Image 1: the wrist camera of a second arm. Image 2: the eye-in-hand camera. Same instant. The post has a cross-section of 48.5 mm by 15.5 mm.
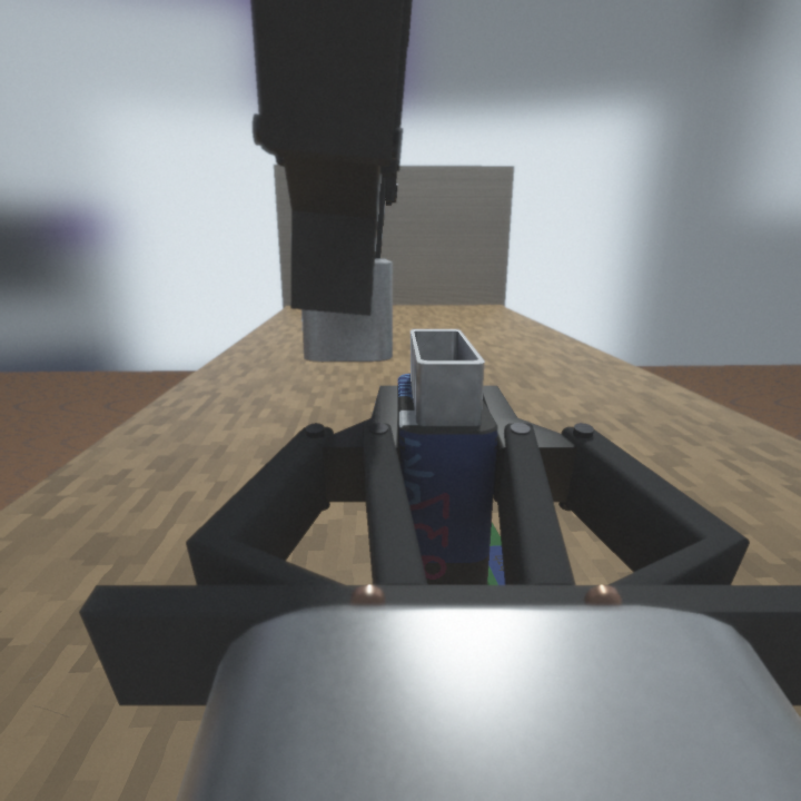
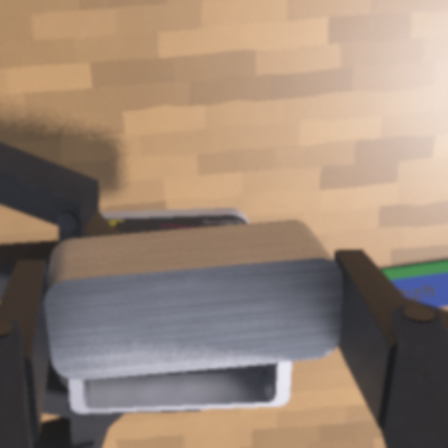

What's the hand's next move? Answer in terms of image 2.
Turn the gripped item 3° clockwise, as seen from its back end. Move the gripped item 5 mm to the left and 24 mm further from the camera. Then slide it straight on.
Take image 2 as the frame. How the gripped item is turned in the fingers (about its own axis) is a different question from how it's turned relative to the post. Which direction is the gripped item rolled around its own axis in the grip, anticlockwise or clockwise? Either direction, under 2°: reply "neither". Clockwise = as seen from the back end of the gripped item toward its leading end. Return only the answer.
anticlockwise
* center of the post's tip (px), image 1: (442, 343)
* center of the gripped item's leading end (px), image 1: (350, 341)
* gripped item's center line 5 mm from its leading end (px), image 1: (350, 323)
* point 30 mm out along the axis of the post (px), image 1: (445, 225)
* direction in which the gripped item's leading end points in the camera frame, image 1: [0.00, 0.96, 0.30]
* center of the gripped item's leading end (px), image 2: (183, 275)
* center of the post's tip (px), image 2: (180, 379)
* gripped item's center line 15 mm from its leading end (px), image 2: (191, 306)
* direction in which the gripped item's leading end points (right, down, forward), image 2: [-0.03, -0.40, 0.92]
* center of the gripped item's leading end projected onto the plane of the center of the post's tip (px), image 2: (183, 274)
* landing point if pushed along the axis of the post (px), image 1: (350, 343)
